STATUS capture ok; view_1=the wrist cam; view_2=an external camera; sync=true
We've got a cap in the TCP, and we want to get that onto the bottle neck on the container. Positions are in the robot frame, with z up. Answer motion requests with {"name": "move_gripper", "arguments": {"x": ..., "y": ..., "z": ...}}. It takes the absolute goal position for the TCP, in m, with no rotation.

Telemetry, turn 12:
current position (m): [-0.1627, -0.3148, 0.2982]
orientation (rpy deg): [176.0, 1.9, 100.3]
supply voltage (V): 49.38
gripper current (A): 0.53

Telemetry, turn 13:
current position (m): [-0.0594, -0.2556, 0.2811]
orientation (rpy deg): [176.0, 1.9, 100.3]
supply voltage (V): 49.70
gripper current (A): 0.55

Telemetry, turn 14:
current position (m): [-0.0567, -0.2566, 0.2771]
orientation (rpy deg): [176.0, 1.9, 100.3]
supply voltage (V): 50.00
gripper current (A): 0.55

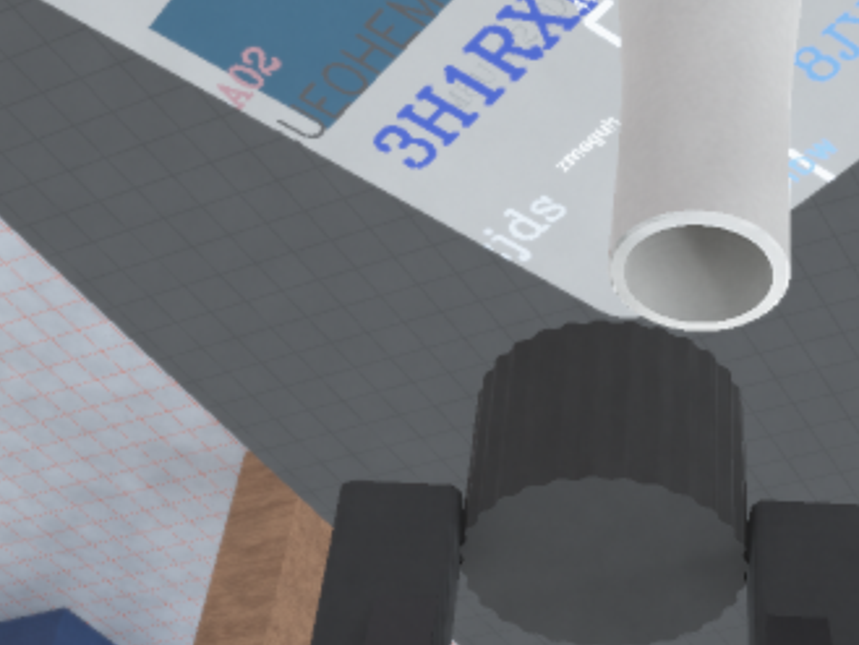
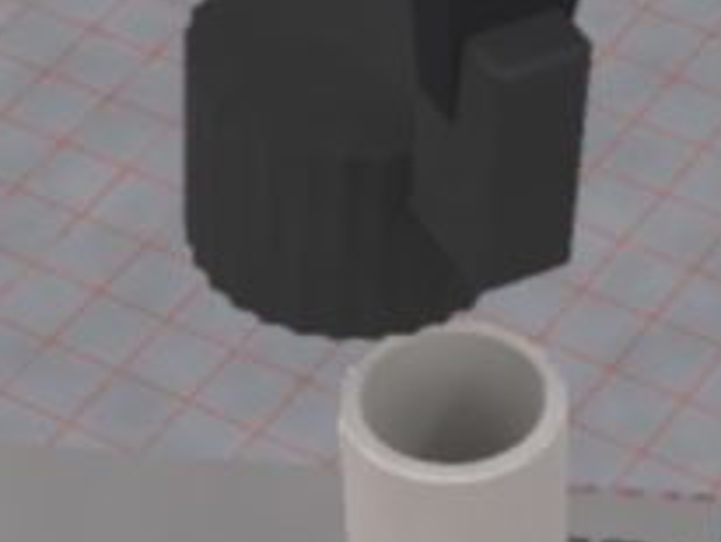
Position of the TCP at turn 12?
[-0.1627, -0.3148, 0.2982]
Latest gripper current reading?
0.55 A
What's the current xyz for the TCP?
[-0.0567, -0.2566, 0.2771]
